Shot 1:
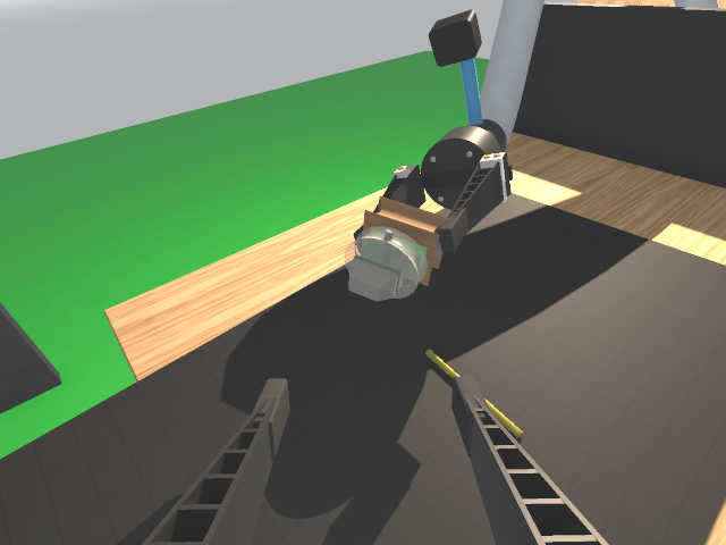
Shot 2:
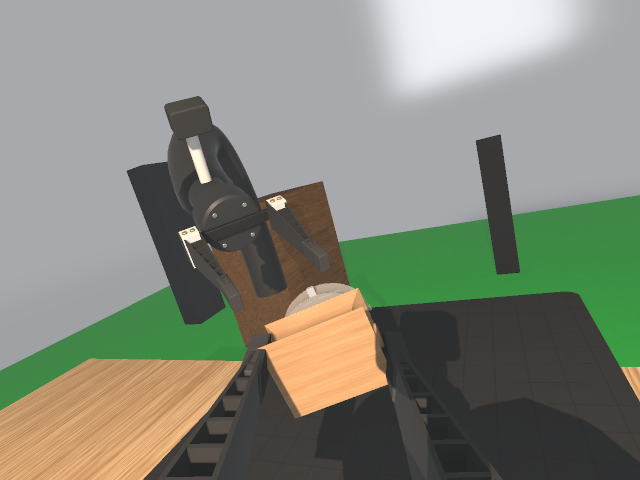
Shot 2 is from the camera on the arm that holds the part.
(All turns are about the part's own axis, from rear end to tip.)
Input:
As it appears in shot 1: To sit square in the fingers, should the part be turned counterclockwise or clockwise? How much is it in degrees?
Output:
Counterclockwise, 23 deg
